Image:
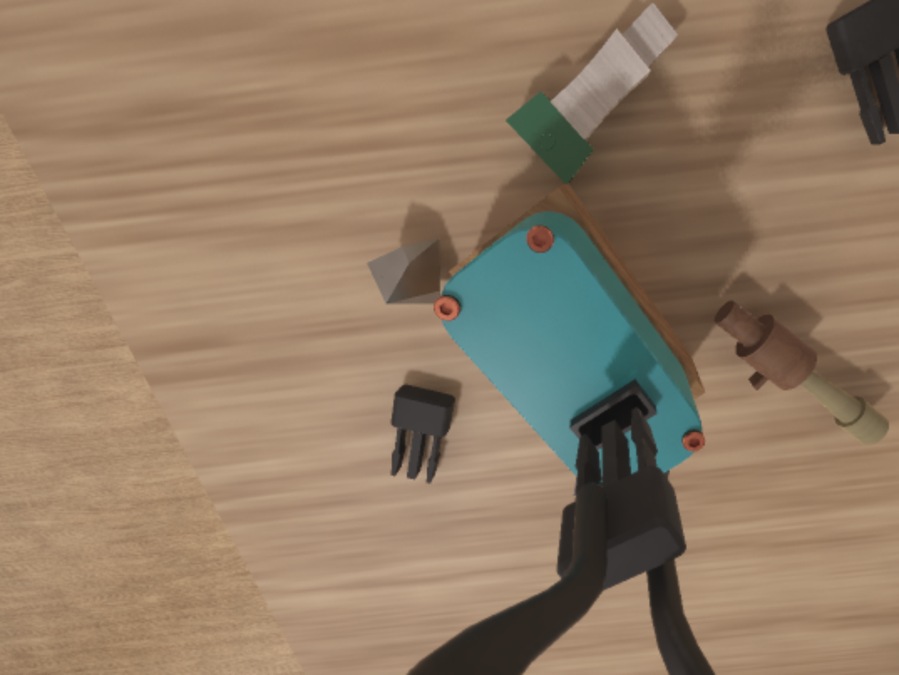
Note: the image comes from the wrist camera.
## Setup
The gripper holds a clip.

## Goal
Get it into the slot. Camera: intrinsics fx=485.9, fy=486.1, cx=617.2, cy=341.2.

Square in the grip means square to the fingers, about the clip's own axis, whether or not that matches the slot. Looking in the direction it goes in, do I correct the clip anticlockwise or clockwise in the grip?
anticlockwise
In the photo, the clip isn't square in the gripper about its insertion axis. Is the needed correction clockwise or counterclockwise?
Counterclockwise
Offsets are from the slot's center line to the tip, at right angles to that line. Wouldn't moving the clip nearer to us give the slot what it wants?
No
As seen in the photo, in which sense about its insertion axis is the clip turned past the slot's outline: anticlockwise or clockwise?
clockwise
